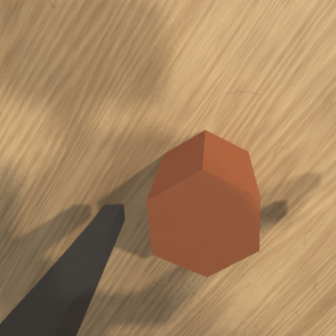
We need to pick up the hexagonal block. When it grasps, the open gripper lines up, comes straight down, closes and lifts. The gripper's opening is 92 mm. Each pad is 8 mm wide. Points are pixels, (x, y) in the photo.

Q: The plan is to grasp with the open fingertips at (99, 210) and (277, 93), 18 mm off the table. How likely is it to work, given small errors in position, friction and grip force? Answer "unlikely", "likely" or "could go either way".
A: could go either way
